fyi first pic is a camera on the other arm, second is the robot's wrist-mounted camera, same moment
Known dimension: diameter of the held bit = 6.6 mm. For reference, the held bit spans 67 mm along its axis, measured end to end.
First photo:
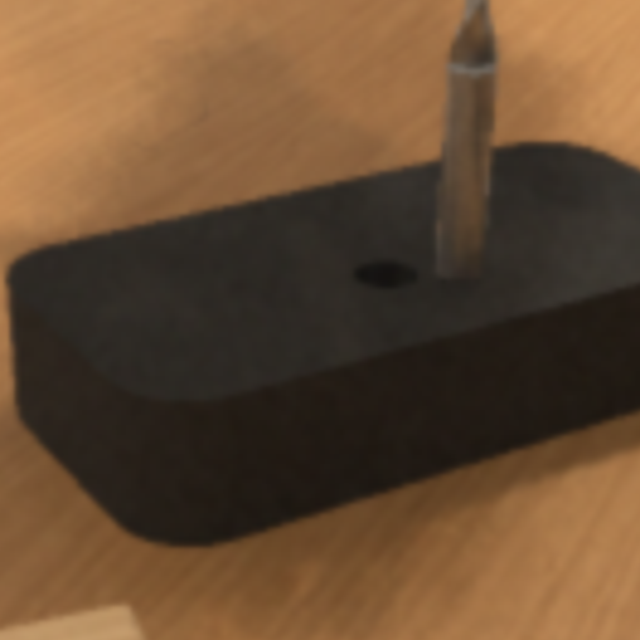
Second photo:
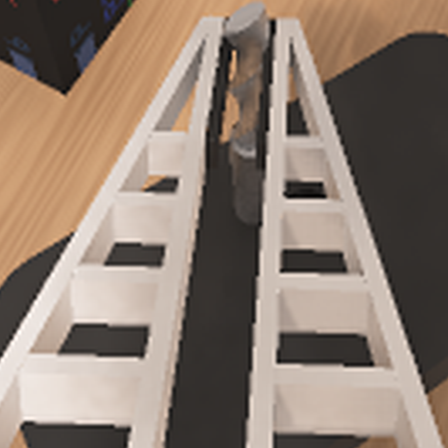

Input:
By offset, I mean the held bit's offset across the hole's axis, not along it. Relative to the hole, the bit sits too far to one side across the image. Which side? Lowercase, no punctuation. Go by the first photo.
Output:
right
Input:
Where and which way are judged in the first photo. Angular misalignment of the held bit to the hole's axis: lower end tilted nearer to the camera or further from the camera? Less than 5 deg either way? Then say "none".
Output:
none
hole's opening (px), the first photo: (386, 274)
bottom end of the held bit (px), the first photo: (458, 276)
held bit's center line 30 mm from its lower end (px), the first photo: (472, 62)
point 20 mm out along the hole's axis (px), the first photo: (392, 136)
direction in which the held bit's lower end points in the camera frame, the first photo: [-0.01, 0.86, 0.51]
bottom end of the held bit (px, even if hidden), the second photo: (252, 207)
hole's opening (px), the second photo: (307, 212)
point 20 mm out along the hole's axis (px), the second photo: (309, 167)
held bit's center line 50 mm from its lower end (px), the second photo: (247, 76)
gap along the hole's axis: 0.3 mm
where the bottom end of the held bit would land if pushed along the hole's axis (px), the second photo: (252, 208)
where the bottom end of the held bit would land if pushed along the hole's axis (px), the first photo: (458, 278)
